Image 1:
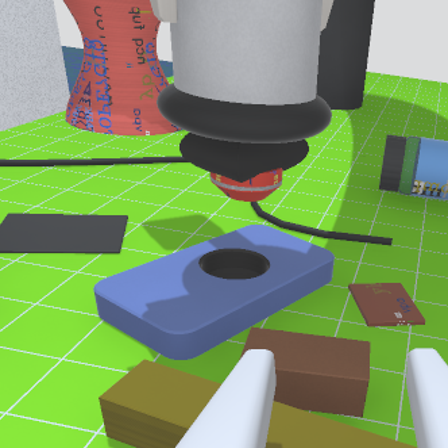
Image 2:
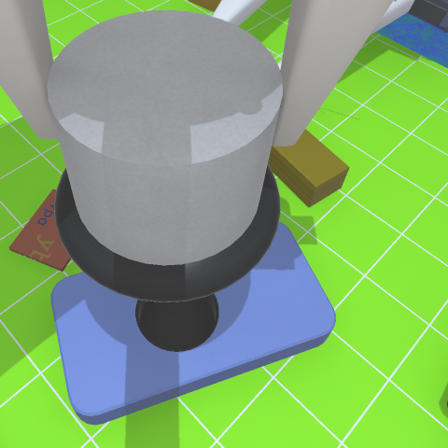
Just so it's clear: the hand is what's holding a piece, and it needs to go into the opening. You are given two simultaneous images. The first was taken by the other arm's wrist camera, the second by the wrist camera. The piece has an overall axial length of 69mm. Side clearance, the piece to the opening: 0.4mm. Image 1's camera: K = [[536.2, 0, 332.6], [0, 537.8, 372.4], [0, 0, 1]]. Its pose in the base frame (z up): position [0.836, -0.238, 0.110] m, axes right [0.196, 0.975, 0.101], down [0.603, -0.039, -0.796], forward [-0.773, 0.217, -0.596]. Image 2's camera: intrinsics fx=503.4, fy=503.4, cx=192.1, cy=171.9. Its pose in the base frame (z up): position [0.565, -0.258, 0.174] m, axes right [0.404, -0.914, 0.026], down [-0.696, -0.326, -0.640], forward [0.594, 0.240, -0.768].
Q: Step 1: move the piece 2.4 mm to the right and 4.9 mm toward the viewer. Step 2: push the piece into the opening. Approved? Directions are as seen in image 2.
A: Yes. It's already straight, so go ahead.
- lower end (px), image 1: [246, 194]
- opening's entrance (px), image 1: [234, 263]
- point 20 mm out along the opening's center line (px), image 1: [234, 215]
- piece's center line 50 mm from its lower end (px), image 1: [246, 35]
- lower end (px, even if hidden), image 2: [169, 253]
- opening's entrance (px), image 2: [177, 310]
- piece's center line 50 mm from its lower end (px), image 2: [167, 142]
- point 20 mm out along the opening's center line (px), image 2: [177, 282]
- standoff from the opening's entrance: 29.2 mm
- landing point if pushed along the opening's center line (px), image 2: [170, 296]
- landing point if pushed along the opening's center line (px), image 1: [246, 267]
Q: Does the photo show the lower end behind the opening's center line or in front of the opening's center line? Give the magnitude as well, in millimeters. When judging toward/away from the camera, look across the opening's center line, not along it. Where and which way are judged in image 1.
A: in front, 3.1 mm
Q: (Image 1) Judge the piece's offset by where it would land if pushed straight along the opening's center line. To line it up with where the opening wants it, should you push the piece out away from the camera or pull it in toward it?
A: Push out
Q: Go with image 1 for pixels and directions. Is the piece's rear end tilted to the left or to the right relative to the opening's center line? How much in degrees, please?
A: 0 deg
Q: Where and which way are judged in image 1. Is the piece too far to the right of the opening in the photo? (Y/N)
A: Y
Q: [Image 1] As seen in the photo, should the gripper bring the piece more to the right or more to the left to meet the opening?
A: It should bring it more to the left.
